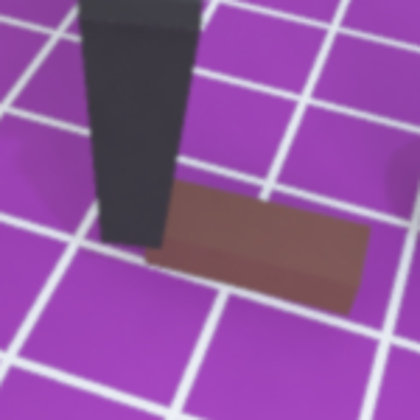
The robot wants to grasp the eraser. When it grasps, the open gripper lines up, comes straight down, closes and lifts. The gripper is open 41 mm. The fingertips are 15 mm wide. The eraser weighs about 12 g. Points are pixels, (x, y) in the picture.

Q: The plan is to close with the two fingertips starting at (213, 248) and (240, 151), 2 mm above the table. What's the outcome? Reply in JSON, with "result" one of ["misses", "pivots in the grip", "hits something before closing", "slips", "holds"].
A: {"result": "hits something before closing"}
